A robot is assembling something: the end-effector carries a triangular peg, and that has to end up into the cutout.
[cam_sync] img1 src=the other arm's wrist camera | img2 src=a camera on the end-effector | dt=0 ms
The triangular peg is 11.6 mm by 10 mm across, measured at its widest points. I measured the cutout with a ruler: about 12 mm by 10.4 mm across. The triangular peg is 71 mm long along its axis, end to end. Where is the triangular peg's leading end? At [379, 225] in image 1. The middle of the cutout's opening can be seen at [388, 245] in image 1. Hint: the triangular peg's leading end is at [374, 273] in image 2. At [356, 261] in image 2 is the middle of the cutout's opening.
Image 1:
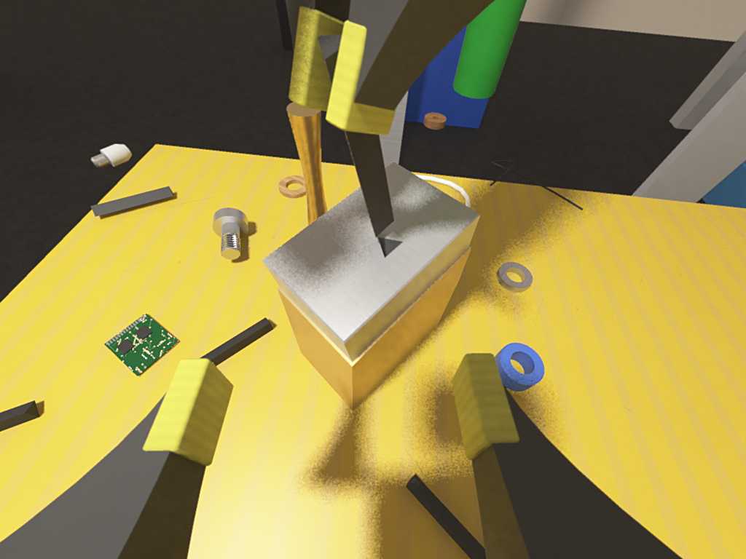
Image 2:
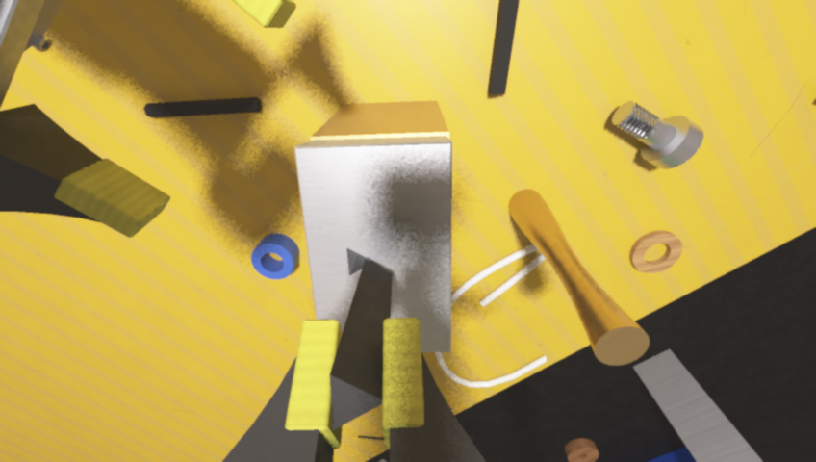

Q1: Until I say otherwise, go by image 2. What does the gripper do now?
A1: Swing the triangular peg's back end 7.1° away from the viewer, pivoting on its tip. Shift the triangular peg 7.7 mm to the left. Then push it straight in.

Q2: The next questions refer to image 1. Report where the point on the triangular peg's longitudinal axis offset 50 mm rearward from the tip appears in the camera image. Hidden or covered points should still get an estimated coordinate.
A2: [354, 122]

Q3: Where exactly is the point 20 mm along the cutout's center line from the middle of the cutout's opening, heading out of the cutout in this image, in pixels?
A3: [387, 215]

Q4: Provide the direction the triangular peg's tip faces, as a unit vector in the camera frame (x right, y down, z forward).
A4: [0.17, 0.45, 0.88]

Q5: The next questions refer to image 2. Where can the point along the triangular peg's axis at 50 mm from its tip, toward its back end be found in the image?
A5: [361, 343]

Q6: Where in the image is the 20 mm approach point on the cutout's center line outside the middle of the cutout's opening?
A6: [347, 286]

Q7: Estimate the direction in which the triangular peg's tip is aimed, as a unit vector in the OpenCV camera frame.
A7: [-0.01, -0.20, 0.98]

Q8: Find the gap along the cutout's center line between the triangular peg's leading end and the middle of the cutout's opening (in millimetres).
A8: 6.0 mm

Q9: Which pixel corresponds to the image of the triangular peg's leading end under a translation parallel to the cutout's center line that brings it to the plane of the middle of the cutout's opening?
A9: [376, 266]

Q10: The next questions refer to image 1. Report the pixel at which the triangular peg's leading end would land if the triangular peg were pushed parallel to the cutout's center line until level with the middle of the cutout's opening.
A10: [380, 233]

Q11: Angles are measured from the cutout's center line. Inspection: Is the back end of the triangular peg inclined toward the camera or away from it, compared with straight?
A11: The back end is inclined 2.6° toward the camera.
